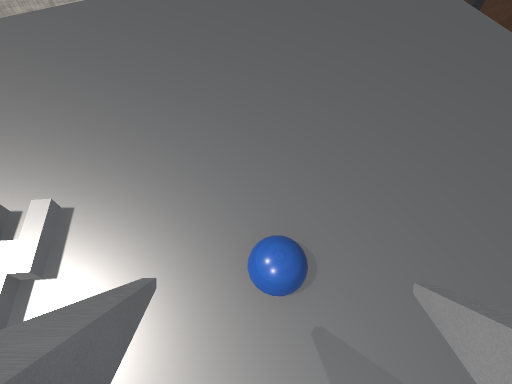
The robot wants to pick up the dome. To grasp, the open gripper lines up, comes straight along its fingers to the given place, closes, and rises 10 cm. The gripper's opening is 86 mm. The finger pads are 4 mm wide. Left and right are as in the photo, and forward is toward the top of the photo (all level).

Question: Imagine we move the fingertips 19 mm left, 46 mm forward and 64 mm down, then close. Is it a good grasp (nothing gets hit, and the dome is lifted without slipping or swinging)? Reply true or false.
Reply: false
